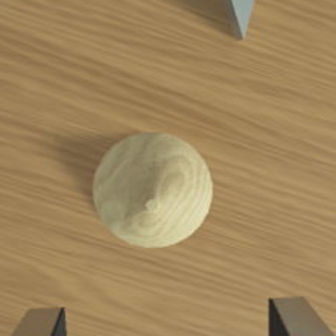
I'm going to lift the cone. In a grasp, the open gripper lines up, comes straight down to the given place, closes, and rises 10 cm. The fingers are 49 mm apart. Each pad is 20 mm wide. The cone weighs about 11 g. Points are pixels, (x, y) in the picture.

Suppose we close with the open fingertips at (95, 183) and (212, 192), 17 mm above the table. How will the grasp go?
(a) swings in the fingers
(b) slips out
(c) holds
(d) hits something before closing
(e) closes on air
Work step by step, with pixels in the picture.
Way in: clear.
The fingers overlap it by 5 mm from their tips.
They meet a corner or a slope.
That's too steep for friction to hold.
Answer: b
